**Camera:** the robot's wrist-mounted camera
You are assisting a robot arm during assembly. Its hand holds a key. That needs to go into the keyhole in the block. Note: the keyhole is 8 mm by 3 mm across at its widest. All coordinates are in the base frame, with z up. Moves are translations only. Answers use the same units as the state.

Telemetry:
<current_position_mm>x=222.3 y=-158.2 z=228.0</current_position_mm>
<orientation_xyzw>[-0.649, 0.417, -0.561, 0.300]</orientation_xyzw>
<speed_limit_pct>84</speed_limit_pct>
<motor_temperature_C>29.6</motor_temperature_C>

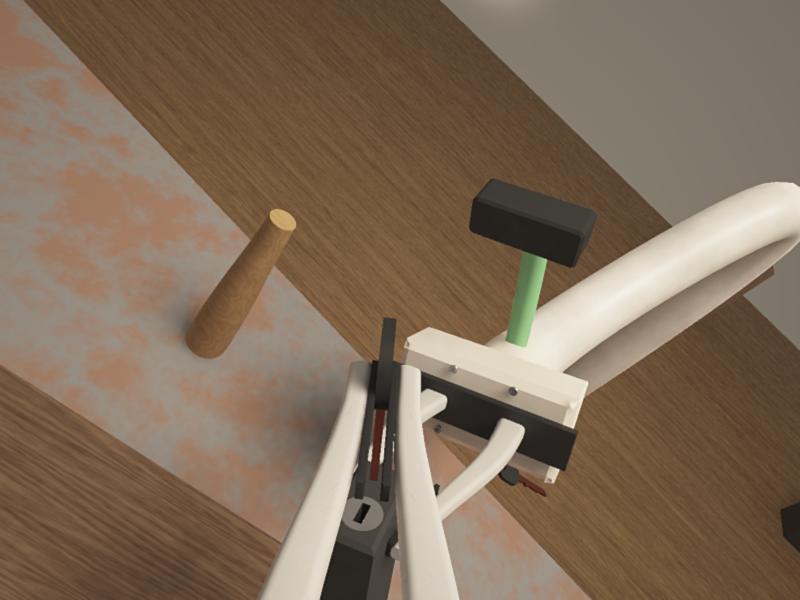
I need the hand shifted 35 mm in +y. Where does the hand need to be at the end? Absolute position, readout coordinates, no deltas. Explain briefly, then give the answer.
Now at x=222.3 y=-158.2 z=228.0
Move by x=0.0 y=35.0 z=0.0
x: 222.3 + 0.0 = 222.3
y: -158.2 + 35.0 = -123.2
z: 228.0 + 0.0 = 228.0
Final answer: x=222.3 y=-123.2 z=228.0
